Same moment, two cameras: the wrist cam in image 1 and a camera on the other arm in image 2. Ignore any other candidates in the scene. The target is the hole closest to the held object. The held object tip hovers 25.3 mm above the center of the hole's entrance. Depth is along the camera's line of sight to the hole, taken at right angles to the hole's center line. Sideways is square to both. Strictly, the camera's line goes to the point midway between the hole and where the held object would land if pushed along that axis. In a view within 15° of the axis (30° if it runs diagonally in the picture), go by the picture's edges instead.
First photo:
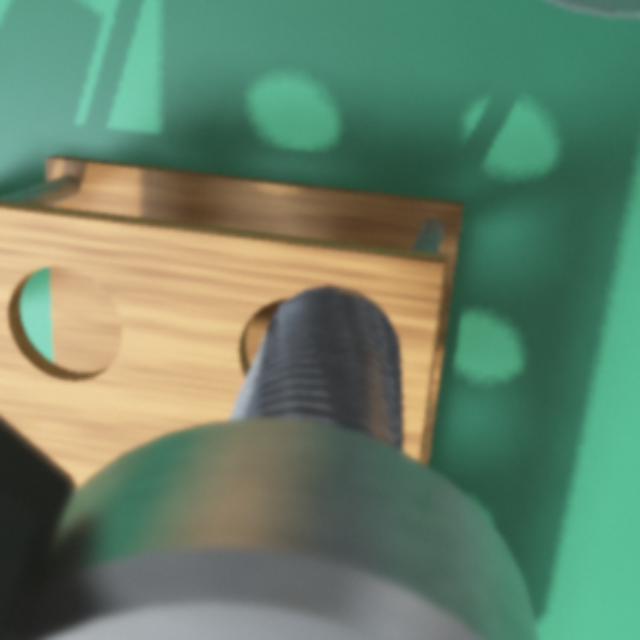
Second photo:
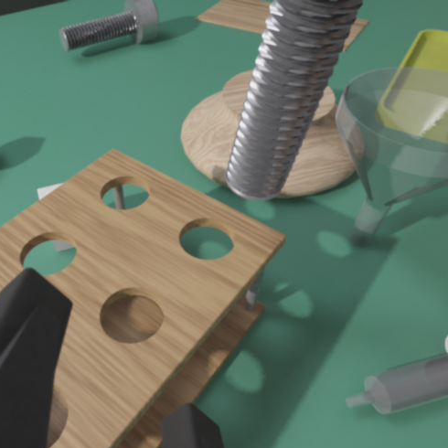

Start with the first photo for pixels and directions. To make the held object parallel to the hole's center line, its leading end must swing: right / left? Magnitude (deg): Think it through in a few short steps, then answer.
Leading end at (332, 351)
50 mm back along its center line: (300, 520)
If it were straight, that would be at (238, 520)
The difference has a component of 53.0 px right
At about 10.62 px/mm, that's 53.0 / 10.62 = 5.0 mm
Its rear end leans asin(5.0 / 50) = 6° that way, so its leading end points left
Answer: Right, 6°

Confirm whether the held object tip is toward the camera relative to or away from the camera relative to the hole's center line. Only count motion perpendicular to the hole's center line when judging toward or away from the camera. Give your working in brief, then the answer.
The first photo: leading end at (332, 351), hole at (299, 357)
The second photo: leading end at (253, 181), hole at (206, 238)
Let g be the gap along the axis, d the offset away from the first photo's camera, and s the offset to the right in the first photo
s ≈ 3.9 mm
In the first photo it looks -3.3 mm out along the axis: 0.39 g + 0.92 d - 0.03 s = -3.3
In the second photo it looks 20.3 mm out along the axis: 0.67 g - 0.41 d - 0.62 s = 20.3
Solving: g = 25.2 mm, d = -14.2 mm
Answer: Toward

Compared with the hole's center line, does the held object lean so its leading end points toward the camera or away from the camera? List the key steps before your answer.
Leading end at (332, 351)
50 mm back along its center line: (300, 520)
If it were straight, that would be at (238, 520)
The difference has a component of 29.1 px toward the camera
At about 9.08 px/mm, that's 29.1 / 9.08 = 3.2 mm
Its rear end leans asin(3.2 / 50) = 4° that way, so its leading end points away from the camera
Answer: Away
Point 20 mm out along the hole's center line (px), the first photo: (271, 400)
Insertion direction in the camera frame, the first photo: [0.17, -0.38, 0.91]
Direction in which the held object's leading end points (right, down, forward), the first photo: [0.05, -0.38, 0.92]
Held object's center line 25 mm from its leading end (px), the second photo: (275, 117)
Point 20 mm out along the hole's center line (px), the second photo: (210, 199)
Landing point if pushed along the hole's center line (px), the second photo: (244, 232)
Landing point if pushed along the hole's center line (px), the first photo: (358, 302)

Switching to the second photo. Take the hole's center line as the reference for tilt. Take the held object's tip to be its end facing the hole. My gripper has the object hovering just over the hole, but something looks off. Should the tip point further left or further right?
Further right.

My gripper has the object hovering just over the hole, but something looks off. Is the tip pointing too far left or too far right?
Too far left.
